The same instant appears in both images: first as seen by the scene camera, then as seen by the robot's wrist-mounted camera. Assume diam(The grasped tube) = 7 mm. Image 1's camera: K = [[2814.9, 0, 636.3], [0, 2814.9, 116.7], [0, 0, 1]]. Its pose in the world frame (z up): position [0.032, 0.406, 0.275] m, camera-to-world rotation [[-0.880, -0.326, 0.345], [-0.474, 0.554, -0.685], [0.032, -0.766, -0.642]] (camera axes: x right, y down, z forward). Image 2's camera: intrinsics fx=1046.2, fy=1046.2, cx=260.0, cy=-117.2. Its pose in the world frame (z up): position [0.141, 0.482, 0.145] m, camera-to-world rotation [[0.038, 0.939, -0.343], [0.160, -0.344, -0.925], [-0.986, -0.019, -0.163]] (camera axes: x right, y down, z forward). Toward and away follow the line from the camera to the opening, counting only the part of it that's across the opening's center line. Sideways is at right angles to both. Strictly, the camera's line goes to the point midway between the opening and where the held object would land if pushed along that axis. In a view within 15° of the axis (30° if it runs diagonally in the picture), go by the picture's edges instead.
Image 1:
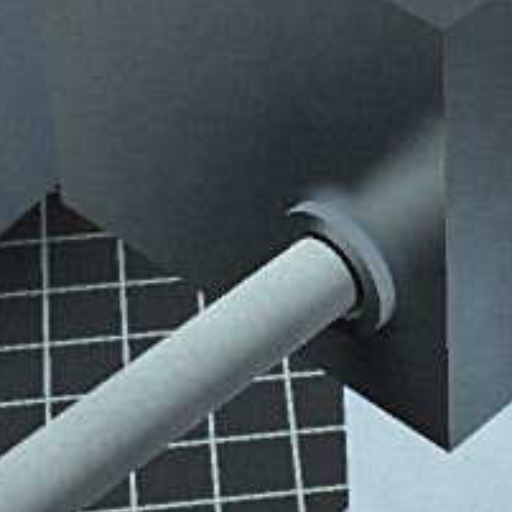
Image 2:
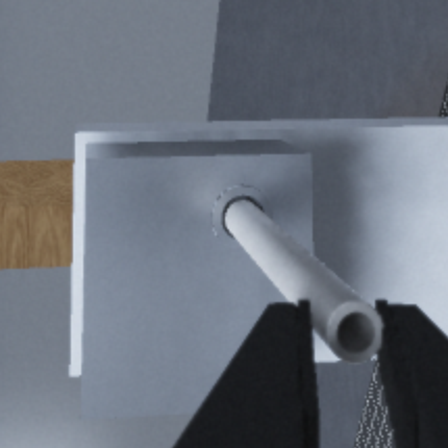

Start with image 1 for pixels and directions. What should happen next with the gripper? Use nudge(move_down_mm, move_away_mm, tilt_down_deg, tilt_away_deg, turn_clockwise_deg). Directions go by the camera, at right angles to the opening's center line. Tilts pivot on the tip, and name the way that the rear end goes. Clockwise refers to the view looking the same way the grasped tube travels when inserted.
nudge(0.1, 0.0, 0, 0, 0)
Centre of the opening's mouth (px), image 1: (327, 274)
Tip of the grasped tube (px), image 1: (325, 274)
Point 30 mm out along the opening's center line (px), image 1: (55, 475)
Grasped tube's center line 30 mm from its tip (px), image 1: (52, 475)
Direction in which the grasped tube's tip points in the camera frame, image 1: [0.63, -0.48, 0.61]
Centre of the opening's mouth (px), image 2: (243, 217)
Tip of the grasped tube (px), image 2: (242, 218)
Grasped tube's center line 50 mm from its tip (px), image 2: (291, 267)
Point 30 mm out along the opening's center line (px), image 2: (268, 244)
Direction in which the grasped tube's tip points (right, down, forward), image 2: [-0.17, 0.16, 0.97]
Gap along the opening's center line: 0.2 mm
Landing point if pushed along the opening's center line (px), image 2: (242, 218)
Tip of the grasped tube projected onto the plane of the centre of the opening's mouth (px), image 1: (326, 273)
